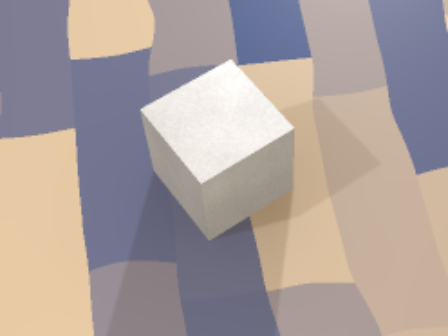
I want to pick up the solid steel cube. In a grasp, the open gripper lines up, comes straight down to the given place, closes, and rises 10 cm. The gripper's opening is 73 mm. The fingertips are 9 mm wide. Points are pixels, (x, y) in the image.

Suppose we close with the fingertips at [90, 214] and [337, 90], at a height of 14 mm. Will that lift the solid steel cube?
Yes
